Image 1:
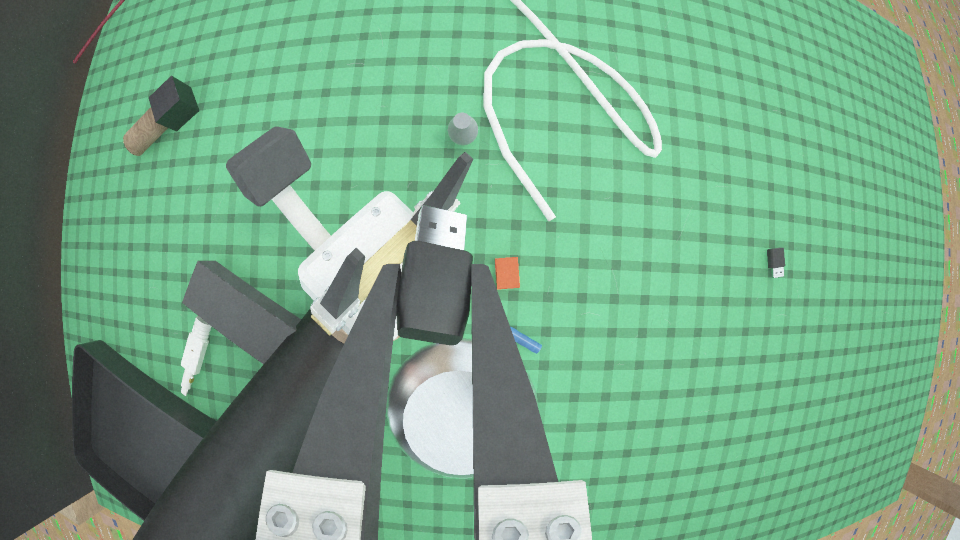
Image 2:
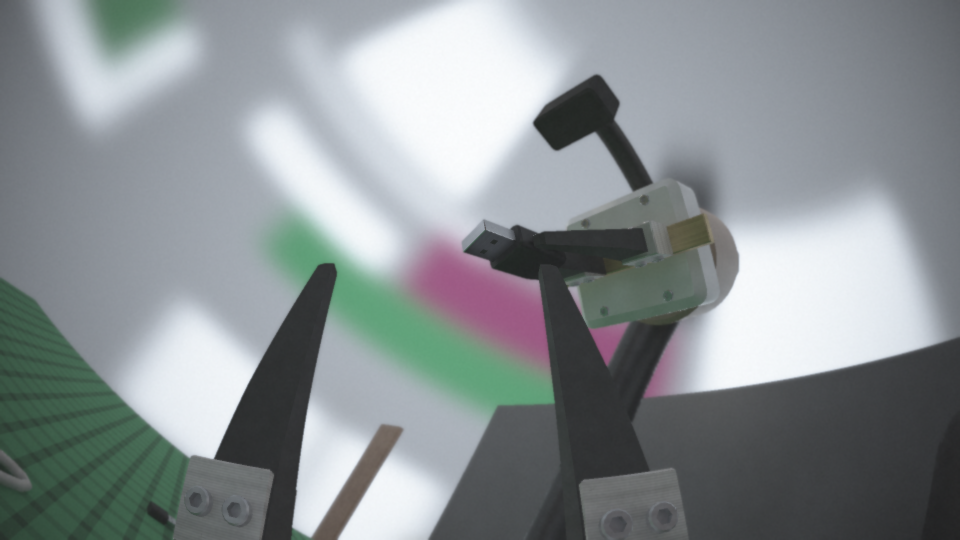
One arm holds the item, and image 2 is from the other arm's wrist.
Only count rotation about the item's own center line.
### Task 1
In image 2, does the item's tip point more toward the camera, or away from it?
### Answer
toward

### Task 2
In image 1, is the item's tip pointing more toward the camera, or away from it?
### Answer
away

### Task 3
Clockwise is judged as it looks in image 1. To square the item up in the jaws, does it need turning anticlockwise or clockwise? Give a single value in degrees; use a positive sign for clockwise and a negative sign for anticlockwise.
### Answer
-17

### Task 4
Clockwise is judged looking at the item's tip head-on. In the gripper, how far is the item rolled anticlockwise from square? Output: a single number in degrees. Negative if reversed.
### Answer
+17
